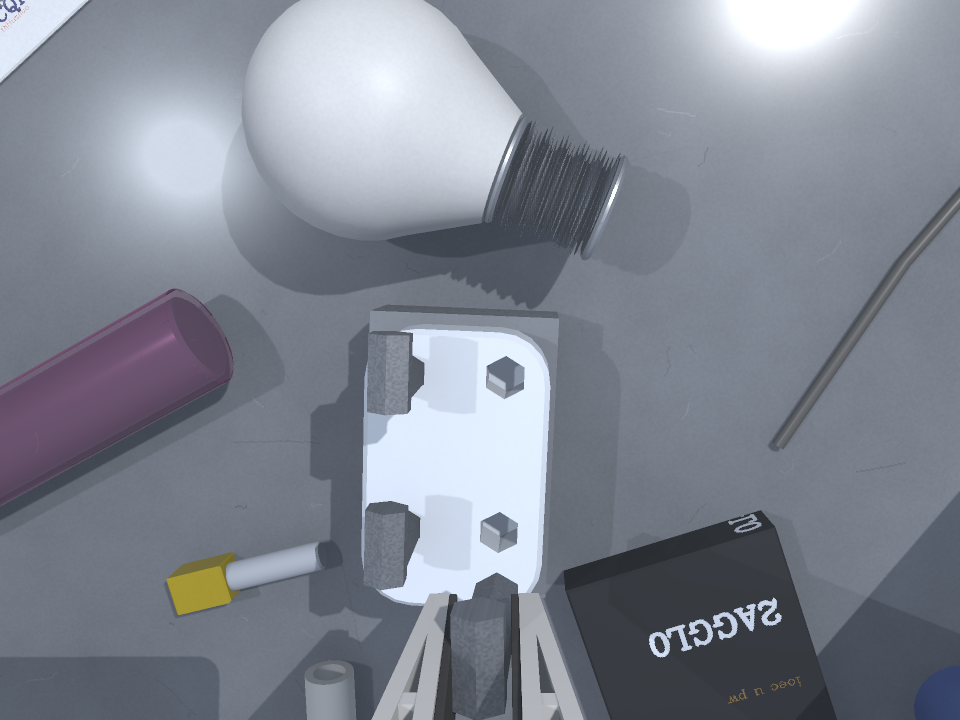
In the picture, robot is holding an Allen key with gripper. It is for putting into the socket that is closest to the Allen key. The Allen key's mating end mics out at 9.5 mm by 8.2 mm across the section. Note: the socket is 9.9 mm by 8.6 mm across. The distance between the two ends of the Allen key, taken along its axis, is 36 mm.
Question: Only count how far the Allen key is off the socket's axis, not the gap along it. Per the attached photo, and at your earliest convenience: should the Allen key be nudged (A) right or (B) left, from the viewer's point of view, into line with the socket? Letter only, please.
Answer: B

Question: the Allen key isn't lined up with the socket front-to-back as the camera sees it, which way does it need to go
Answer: forward, toward the camera

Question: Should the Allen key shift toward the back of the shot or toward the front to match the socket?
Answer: Toward the front

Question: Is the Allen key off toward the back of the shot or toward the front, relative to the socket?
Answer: Toward the back

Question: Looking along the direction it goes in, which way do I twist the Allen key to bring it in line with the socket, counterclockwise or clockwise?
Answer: Twist it 3° clockwise.

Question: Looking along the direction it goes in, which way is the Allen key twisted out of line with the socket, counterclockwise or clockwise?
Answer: It's twisted 3° counterclockwise out of line.

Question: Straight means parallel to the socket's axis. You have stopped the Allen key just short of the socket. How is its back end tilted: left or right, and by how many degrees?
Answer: Left, 2°

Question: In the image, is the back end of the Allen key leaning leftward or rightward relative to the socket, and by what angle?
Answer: Leftward, 2°
